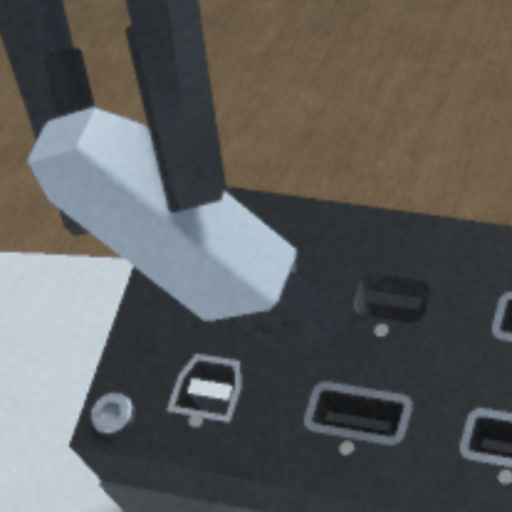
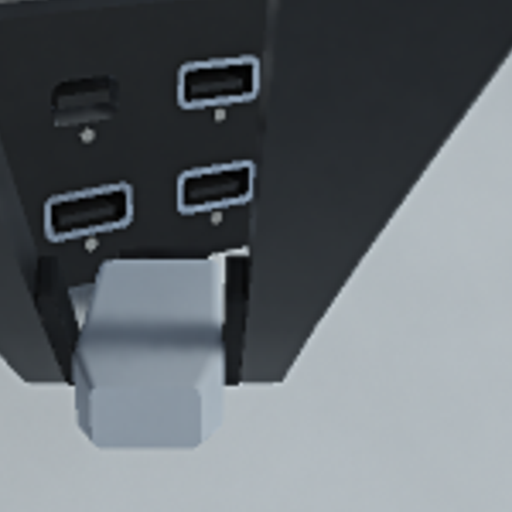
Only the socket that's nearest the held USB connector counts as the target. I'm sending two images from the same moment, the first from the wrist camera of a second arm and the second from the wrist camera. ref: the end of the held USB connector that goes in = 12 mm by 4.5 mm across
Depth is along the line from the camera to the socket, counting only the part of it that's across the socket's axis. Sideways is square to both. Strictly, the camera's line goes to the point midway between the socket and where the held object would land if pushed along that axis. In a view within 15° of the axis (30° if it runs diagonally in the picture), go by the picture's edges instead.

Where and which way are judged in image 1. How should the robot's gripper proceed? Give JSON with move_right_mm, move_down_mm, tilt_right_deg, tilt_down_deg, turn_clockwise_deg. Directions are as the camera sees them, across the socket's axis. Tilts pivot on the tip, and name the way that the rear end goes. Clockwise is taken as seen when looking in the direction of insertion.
{"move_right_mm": -0.2, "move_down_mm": 0.7, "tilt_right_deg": 28, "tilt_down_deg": 14, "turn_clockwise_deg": 0}
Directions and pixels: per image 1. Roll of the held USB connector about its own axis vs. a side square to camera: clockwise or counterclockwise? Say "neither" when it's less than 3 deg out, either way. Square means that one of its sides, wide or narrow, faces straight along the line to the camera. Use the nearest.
counterclockwise
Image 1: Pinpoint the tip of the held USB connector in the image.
(313, 336)
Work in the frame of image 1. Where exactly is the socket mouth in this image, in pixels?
(358, 413)
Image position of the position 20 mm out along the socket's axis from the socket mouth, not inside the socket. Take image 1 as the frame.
(320, 353)
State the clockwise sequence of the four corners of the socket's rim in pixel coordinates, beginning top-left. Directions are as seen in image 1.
(321, 388), (405, 403), (395, 438), (310, 423)
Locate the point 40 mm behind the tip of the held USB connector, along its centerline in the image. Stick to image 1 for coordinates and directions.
(97, 164)
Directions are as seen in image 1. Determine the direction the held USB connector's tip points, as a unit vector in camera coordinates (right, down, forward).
[0.66, 0.60, 0.45]
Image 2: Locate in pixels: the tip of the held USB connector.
(163, 263)
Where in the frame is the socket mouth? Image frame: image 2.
(89, 211)
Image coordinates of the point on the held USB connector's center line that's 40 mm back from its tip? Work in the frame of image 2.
(148, 389)
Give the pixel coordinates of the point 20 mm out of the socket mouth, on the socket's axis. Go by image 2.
(149, 257)
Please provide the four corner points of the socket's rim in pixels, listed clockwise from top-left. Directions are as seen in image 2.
(50, 204), (125, 189), (125, 219), (52, 235)
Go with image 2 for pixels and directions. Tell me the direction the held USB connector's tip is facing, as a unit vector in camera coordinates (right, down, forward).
[0.00, -0.48, 0.88]
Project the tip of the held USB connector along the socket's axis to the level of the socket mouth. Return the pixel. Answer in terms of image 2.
(89, 207)
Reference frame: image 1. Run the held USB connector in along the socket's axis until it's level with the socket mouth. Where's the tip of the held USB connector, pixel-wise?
(359, 408)
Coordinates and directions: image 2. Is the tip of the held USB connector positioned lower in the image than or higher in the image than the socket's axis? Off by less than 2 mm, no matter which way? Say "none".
none
